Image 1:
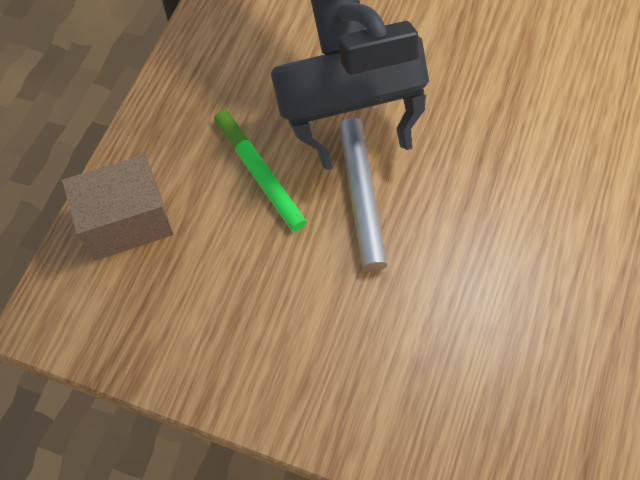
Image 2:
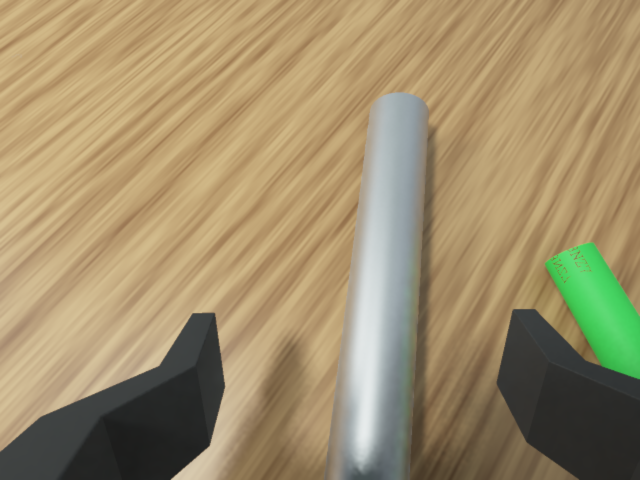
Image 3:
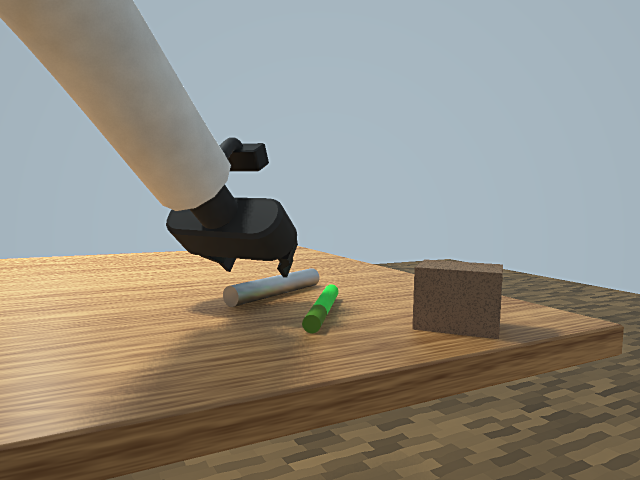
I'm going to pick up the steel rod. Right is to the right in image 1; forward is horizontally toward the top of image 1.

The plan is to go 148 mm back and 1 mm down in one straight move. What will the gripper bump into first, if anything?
Nothing
